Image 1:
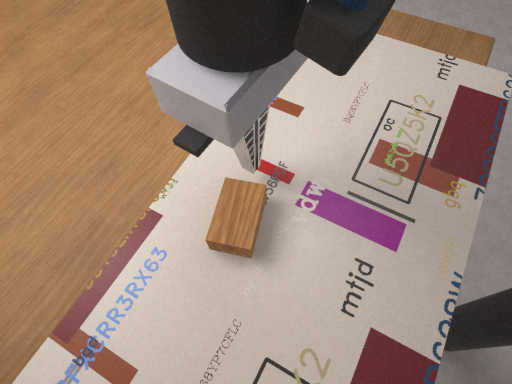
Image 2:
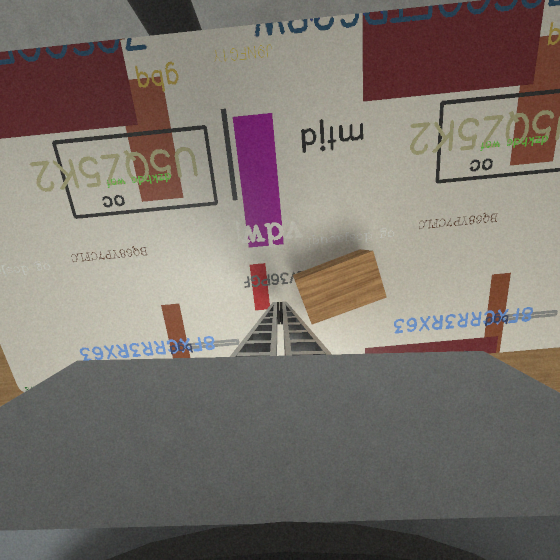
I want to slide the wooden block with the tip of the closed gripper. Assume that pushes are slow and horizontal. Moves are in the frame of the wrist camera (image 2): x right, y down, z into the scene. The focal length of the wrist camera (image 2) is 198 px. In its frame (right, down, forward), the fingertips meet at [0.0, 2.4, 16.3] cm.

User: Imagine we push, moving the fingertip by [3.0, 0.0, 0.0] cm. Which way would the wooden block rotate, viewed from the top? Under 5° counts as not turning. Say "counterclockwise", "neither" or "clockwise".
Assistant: counterclockwise

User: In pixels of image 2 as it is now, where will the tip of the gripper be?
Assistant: [316, 308]

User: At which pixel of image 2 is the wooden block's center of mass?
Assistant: [336, 285]

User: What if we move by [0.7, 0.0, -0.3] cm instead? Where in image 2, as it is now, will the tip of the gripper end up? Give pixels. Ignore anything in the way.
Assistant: [288, 309]
